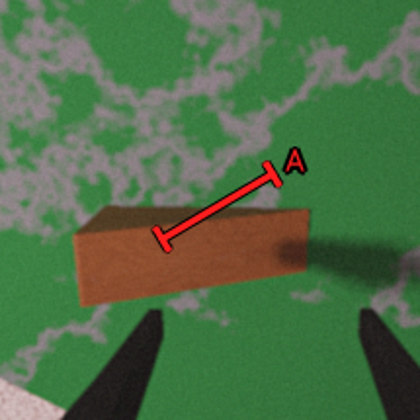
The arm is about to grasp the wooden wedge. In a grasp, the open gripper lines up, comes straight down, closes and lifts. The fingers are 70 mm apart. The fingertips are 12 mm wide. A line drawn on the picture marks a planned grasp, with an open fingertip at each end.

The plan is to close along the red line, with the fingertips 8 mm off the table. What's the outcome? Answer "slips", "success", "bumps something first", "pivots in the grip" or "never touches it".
bumps something first
